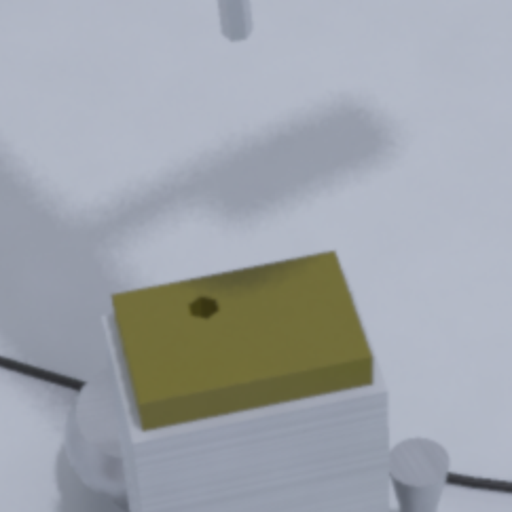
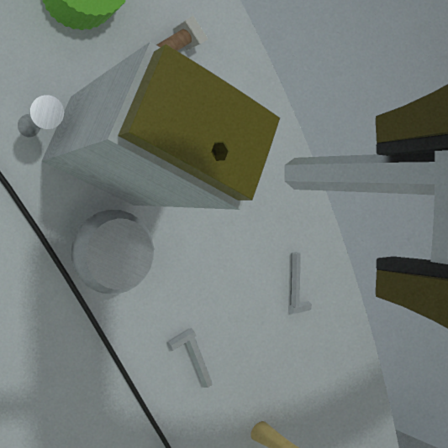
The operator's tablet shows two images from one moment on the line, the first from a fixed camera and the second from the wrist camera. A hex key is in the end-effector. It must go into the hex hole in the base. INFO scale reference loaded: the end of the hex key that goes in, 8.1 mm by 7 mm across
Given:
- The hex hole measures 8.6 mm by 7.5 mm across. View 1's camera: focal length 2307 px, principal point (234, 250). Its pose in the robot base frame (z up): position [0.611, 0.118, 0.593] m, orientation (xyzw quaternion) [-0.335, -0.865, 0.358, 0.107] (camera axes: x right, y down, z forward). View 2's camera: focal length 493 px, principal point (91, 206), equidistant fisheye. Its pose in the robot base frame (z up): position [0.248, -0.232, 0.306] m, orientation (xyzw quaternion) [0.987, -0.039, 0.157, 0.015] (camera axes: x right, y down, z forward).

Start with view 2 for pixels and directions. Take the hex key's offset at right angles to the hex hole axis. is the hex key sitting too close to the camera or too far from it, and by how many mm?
too close to the camera, 27 mm
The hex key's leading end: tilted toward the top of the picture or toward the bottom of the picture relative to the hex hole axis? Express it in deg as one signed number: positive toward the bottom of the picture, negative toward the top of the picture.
-2.0
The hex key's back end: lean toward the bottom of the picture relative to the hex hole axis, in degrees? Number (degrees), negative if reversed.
2.0
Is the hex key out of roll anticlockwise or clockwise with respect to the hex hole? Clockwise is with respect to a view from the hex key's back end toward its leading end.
anticlockwise
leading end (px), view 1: (237, 33)
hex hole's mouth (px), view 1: (203, 306)
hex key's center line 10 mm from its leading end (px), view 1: (233, 2)
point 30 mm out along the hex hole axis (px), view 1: (196, 229)
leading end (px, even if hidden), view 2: (293, 173)
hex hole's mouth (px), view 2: (220, 151)
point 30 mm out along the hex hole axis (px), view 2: (265, 145)
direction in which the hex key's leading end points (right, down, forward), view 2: [-0.33, -0.05, 0.94]
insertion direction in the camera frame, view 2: [-0.31, -0.02, 0.95]
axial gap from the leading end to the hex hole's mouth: 75 mm
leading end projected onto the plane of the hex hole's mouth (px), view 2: (164, 181)
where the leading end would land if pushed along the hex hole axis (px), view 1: (252, 236)
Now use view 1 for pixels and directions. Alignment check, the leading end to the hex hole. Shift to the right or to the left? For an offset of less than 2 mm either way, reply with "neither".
left
